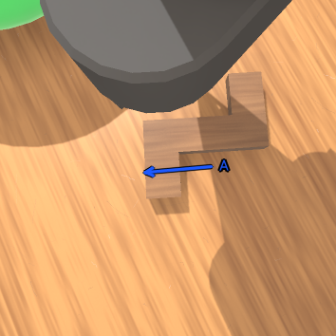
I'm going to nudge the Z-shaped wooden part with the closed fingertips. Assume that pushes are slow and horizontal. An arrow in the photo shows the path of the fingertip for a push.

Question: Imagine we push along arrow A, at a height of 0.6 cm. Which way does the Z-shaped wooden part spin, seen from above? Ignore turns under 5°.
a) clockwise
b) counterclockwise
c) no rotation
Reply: a
